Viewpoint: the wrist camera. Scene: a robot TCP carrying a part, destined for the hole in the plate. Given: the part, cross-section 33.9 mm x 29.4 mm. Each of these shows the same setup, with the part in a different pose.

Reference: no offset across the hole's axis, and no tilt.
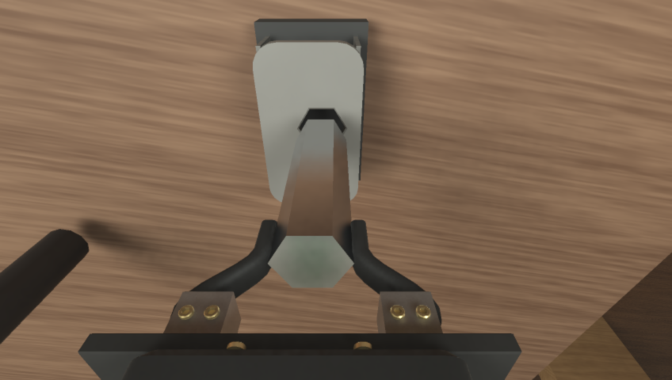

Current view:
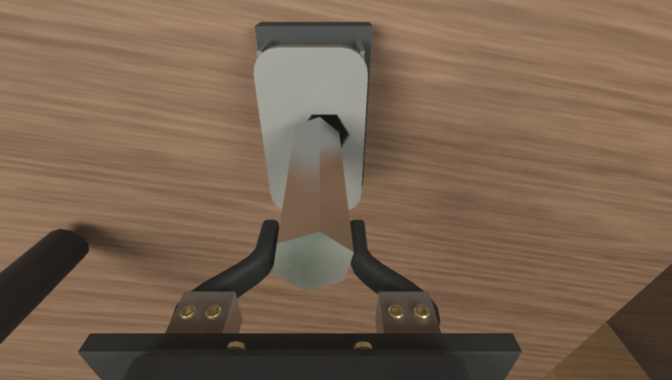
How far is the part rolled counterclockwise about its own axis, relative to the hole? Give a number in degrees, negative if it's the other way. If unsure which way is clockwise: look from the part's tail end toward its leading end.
18

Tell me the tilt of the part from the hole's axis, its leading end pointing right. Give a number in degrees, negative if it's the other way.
-2

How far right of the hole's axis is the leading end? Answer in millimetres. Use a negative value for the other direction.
-6.2
